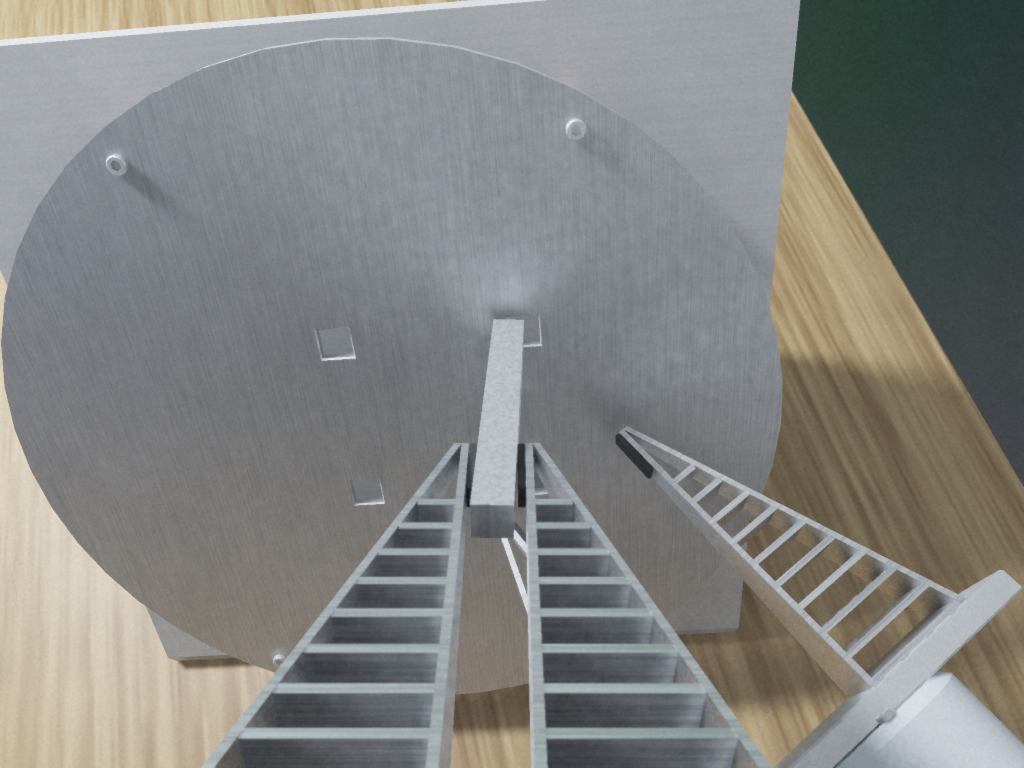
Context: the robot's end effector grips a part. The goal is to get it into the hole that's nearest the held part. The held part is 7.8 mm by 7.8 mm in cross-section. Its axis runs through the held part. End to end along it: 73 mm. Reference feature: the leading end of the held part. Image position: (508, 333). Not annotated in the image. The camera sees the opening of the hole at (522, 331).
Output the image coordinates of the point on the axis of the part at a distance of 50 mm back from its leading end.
(498, 446)
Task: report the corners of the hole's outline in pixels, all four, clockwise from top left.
(505, 317), (538, 315), (540, 344), (507, 346)
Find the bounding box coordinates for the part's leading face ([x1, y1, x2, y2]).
[493, 319, 523, 346]
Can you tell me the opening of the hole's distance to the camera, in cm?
21.2 cm
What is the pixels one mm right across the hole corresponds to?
3.8
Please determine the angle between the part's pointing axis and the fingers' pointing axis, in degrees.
2 deg
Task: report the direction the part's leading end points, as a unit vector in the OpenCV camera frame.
[0.04, -0.52, 0.86]
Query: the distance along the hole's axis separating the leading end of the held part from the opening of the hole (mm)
4.3 mm
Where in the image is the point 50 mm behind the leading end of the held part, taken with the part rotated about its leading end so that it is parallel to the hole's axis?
(507, 445)
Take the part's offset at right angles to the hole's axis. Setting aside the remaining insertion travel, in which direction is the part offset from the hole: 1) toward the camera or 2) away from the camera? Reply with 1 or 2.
1
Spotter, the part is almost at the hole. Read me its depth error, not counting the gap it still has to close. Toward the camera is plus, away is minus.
+1.7 mm
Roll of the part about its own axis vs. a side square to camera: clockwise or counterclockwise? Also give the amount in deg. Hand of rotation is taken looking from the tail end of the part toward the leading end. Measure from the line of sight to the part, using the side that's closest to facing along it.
counterclockwise, 5 deg
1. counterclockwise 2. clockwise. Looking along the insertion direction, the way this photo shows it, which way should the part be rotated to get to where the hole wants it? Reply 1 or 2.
1
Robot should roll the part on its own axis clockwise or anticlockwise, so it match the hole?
anticlockwise
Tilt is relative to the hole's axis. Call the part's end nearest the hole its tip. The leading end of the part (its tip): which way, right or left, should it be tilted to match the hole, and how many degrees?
Left, 2°
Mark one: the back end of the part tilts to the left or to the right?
left
